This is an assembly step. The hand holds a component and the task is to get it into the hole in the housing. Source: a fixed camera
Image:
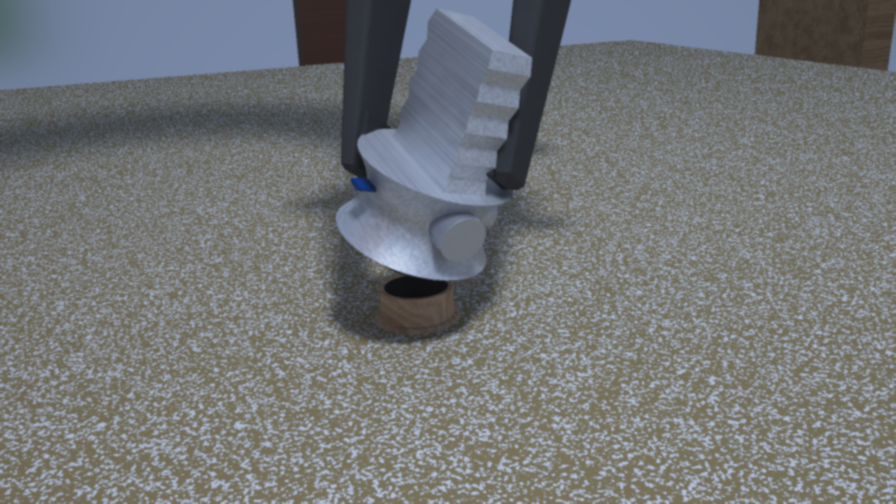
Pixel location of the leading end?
[404, 259]
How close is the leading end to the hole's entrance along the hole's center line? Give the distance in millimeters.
13.9 mm
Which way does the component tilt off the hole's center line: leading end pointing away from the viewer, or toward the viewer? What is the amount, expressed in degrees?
away, 9 degrees
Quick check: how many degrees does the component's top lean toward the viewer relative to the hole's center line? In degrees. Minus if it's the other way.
9
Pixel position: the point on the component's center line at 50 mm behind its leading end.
[452, 120]
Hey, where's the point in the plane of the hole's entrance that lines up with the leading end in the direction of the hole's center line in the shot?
[406, 298]
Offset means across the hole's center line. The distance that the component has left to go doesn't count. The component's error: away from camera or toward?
Toward the camera.
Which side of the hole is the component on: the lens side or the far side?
the lens side
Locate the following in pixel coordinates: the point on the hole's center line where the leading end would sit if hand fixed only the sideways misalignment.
[414, 248]
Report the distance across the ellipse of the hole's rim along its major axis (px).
65 px
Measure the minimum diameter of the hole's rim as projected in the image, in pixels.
24 px
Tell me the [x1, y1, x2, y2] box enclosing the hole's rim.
[383, 274, 448, 298]
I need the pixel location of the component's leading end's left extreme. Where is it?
[373, 251]
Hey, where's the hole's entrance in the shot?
[416, 286]
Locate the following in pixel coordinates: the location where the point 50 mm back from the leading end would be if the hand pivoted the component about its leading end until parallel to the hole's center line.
[395, 107]
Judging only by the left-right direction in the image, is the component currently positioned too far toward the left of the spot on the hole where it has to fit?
Yes
